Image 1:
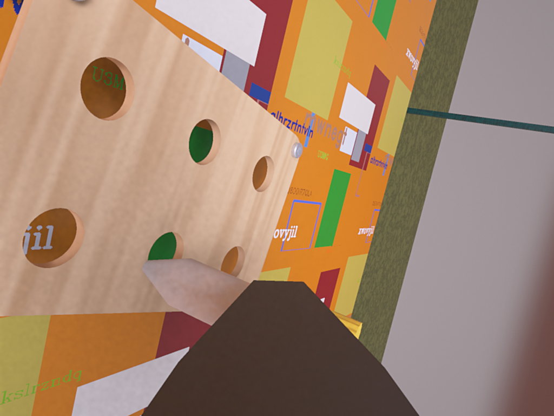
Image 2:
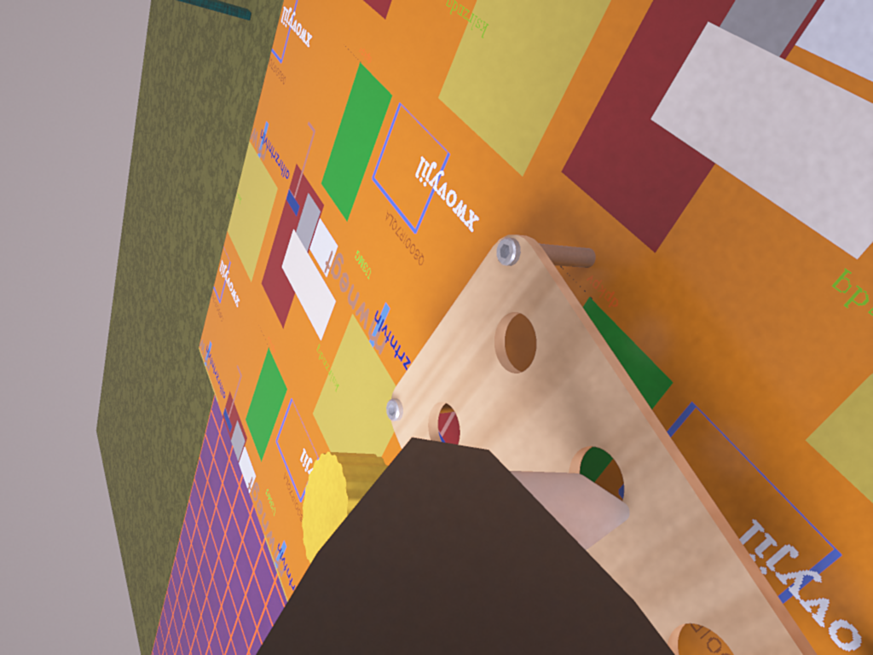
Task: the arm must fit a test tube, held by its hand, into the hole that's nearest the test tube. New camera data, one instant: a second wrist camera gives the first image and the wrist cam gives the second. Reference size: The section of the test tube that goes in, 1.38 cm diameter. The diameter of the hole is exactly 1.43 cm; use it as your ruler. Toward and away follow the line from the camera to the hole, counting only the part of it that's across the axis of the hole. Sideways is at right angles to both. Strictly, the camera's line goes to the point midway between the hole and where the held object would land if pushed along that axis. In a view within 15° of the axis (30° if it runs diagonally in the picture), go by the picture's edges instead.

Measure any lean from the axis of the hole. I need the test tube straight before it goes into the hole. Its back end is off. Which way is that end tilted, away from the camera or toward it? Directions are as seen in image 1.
Away from the camera.

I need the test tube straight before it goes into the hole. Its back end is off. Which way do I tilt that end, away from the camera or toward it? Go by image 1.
Toward the camera.

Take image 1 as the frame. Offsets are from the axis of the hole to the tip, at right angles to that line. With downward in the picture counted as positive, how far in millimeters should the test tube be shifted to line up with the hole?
-5.4 mm

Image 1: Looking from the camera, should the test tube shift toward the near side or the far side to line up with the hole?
Far side

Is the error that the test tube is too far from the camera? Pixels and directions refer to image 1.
No
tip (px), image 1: x=146, y=266
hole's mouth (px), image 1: x=166, y=254
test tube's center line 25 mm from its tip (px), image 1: x=220, y=299
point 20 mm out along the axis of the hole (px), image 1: x=215, y=276
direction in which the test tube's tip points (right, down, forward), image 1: [-0.89, -0.30, 0.34]
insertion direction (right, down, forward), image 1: [-0.83, -0.25, 0.50]
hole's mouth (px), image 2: x=595, y=481
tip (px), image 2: x=622, y=511
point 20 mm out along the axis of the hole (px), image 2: x=524, y=497
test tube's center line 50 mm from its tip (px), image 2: x=390, y=512
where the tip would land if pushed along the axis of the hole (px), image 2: x=629, y=509
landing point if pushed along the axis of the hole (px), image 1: x=142, y=263

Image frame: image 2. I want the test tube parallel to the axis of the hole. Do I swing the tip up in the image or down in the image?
up

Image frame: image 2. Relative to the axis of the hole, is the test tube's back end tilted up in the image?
yes
